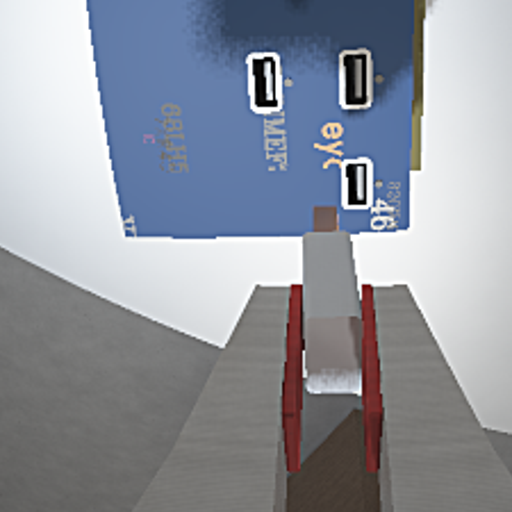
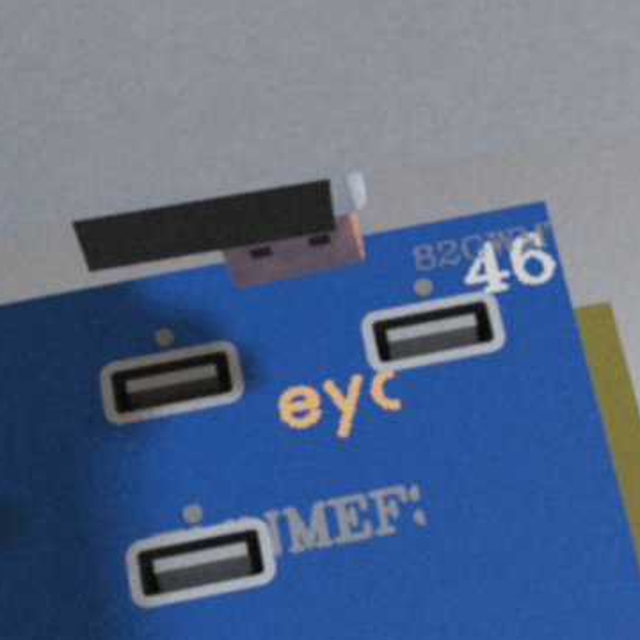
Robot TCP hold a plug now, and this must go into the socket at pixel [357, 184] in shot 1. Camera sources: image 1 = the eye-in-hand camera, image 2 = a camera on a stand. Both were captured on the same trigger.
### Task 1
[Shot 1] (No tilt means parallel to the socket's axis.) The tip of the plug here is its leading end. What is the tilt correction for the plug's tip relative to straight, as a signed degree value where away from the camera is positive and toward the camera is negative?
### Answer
-5°
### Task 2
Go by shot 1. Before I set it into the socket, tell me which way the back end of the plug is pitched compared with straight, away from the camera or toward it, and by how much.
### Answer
Toward the camera by 5°
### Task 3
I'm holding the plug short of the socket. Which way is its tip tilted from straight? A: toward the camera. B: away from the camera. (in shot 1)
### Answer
B
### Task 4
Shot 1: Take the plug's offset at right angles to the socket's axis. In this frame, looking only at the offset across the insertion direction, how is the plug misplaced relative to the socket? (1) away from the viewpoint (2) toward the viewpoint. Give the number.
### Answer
2
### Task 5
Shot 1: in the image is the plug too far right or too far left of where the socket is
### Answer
too far left
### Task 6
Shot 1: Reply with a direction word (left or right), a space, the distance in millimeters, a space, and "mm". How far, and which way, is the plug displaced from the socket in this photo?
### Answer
left 8.0 mm
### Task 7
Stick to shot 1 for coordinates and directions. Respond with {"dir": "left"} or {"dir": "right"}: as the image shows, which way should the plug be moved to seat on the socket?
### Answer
{"dir": "right"}
